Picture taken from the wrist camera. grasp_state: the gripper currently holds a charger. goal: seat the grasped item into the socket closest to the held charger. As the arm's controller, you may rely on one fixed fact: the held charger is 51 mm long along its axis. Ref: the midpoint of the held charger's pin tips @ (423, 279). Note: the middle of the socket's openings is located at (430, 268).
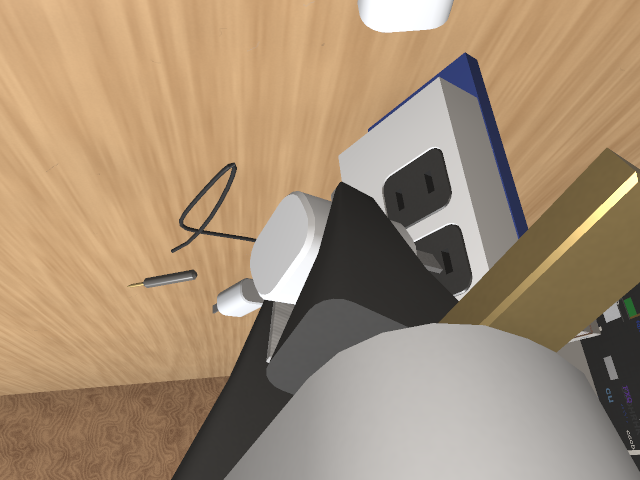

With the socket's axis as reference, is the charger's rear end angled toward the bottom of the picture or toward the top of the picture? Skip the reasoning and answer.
Up
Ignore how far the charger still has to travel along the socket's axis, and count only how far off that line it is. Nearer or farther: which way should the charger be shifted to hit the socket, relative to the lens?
Farther
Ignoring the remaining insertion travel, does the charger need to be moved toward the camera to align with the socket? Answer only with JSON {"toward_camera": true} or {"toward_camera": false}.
{"toward_camera": false}
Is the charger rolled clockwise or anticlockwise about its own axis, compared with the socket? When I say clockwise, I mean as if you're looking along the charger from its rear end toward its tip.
Anticlockwise
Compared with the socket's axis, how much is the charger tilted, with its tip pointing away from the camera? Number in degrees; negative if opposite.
-1
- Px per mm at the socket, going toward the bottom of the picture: 3.3
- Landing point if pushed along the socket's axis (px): (431, 280)
